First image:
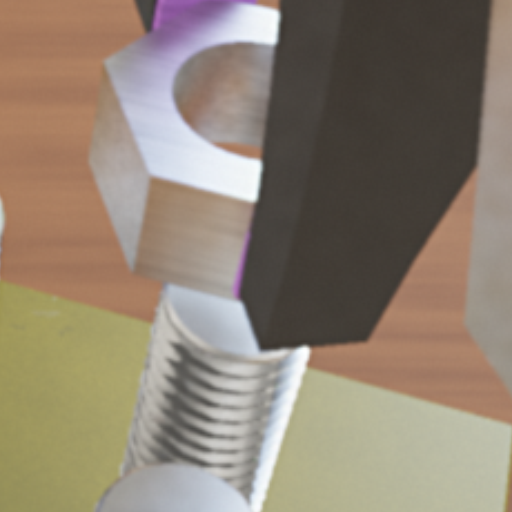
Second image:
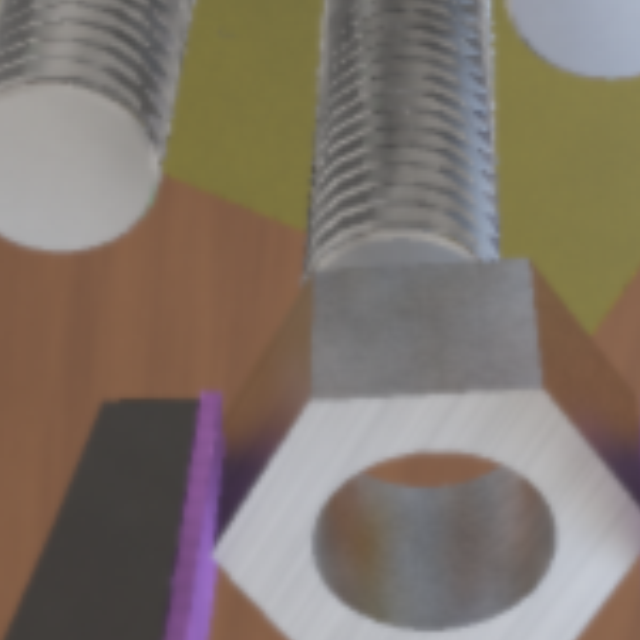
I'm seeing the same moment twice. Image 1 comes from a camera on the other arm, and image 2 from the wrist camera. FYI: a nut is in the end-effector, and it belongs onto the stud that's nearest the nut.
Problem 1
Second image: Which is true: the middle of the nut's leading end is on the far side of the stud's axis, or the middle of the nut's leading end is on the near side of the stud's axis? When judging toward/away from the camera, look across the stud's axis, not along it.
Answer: Near side
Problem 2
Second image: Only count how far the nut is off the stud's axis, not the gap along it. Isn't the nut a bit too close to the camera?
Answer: Yes
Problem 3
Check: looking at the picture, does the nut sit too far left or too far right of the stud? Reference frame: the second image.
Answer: Too far right
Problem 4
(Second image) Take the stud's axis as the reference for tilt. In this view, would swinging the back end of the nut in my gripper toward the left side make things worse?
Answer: No
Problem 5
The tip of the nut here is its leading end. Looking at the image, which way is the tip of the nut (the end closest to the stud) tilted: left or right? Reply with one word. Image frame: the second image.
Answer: left
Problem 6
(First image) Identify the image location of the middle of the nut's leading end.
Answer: [237, 201]
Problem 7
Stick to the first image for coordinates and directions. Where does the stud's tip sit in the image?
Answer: [240, 296]
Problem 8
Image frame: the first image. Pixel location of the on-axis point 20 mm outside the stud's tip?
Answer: [276, 160]
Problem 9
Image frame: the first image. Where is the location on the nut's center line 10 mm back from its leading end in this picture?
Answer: [254, 127]
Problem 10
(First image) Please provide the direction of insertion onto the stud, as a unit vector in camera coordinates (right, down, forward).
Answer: [-0.03, 0.72, 0.70]
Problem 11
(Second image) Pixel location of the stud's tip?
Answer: [400, 313]
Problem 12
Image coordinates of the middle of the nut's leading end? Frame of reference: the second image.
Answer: [429, 402]
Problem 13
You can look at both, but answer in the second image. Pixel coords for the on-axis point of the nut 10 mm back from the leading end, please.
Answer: [433, 503]
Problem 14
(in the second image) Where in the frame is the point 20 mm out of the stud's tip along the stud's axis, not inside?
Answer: [396, 501]
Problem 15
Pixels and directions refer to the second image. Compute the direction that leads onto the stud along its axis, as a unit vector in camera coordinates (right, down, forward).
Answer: [-0.02, -0.46, 0.89]
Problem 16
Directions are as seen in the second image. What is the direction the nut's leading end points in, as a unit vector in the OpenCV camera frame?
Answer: [-0.05, -0.46, 0.89]
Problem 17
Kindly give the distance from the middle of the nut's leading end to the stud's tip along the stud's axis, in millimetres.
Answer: 12.0 mm
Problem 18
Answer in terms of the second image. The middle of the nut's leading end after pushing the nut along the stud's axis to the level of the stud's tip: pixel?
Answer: [429, 295]
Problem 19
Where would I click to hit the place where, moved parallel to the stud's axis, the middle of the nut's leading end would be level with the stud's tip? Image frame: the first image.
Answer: [217, 281]
